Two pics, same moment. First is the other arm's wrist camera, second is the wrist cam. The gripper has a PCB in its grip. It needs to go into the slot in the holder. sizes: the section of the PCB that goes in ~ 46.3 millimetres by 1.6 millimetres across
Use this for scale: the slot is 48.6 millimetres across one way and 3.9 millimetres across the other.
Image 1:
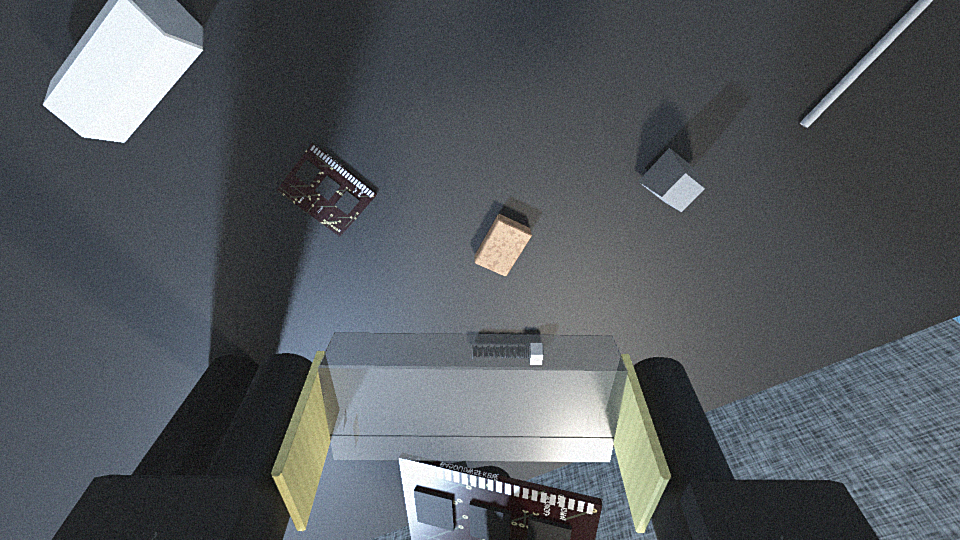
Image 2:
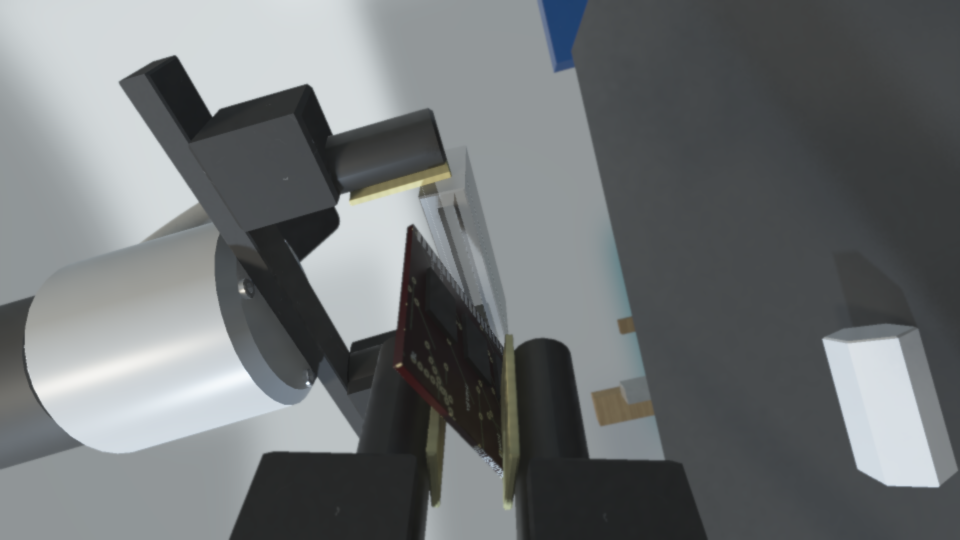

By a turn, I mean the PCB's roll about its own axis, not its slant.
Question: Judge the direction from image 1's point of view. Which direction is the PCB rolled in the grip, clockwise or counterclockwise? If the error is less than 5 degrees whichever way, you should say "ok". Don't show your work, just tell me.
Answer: clockwise
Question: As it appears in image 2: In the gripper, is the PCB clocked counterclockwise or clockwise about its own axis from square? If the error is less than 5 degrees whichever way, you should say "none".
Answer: counterclockwise
